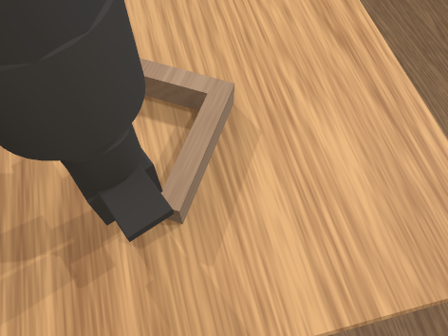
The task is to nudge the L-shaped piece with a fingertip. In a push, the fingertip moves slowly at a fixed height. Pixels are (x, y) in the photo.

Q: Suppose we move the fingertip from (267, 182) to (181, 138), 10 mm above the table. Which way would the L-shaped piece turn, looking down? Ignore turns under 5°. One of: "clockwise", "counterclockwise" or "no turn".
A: clockwise

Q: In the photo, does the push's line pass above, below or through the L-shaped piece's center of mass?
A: Below it

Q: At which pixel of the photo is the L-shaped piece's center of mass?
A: (177, 114)

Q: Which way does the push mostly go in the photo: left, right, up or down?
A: left
